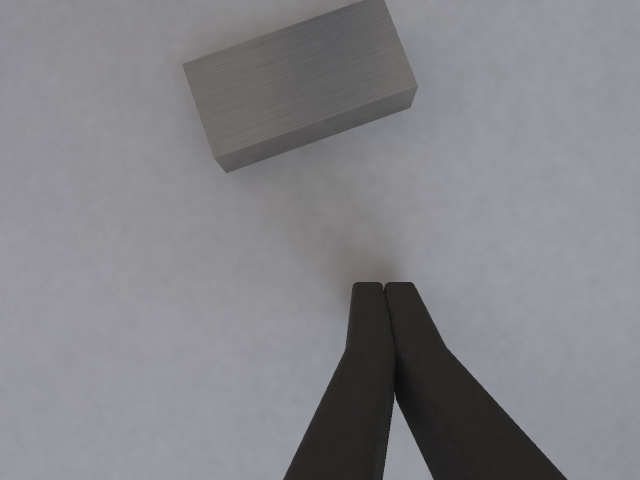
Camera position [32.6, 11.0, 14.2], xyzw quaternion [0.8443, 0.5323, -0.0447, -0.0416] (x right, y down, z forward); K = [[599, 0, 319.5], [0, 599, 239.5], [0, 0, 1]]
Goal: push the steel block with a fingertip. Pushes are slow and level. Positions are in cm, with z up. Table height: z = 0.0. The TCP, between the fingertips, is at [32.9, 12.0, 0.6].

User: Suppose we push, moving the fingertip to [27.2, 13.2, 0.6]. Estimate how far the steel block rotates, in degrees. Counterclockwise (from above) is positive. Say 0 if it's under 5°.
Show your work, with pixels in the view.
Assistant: The push goes from [383, 307] to [322, 64].
In the view, it goes mostly up.
The center of mass is at [301, 86].
The push's line passes right of the center of mass.
Pushing up, right of the center of mass, turns it counterclockwise.
Answer: 25

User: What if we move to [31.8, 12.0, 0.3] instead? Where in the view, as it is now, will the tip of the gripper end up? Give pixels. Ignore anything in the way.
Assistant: [361, 265]

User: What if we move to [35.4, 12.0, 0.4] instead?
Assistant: [430, 407]

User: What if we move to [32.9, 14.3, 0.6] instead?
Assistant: [477, 262]
